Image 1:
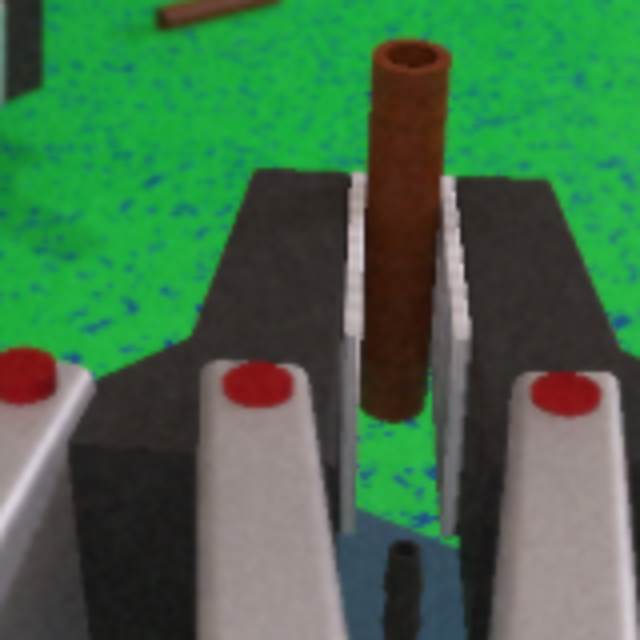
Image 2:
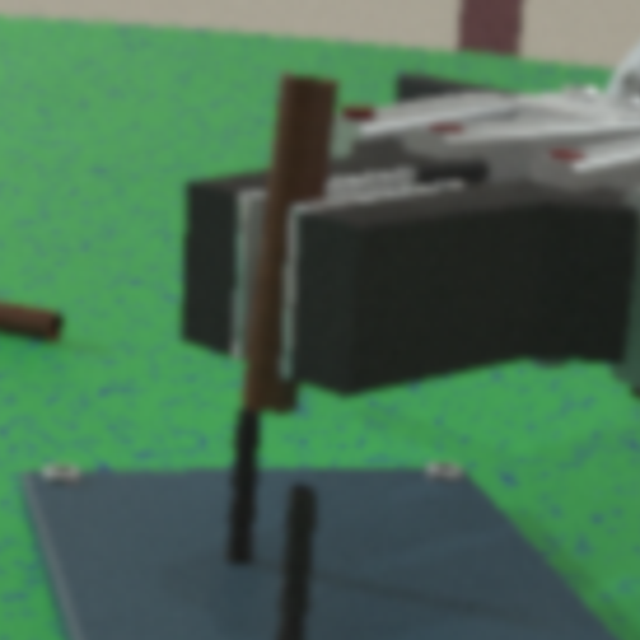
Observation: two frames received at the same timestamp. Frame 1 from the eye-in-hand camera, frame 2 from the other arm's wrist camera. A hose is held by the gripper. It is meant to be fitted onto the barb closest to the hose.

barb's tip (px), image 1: (405, 550)
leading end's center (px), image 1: (392, 403)
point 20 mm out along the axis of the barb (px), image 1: (414, 380)
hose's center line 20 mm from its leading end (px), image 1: (401, 230)
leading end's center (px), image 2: (268, 407)
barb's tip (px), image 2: (303, 488)
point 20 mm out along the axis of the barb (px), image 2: (315, 323)
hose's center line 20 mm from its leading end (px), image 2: (291, 231)
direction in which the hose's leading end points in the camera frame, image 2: [-0.10, 0.94, 0.33]
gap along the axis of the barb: 11.7 mm
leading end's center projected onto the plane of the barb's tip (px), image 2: (262, 505)
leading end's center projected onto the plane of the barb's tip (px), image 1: (387, 496)

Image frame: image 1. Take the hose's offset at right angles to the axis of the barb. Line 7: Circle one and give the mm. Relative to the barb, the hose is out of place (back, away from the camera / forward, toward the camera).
Back, away from the camera, 8.1 mm

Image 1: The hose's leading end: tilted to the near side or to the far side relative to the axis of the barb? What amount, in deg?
5.1° to the far side

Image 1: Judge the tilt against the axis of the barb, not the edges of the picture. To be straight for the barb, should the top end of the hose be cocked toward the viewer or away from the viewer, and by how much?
Away from the viewer, 5.1°

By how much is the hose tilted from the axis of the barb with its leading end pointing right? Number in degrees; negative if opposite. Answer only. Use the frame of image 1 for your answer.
-0.4

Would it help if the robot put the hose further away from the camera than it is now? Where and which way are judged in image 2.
Yes

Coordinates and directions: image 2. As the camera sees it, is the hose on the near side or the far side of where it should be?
the near side

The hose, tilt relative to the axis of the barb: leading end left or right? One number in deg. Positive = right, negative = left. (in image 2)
-3.4

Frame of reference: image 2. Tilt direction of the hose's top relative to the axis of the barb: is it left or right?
right

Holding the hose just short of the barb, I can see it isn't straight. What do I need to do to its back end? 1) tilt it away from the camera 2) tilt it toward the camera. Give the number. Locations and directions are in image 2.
2

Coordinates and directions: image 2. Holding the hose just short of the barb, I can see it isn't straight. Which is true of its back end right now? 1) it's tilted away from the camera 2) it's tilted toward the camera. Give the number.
1
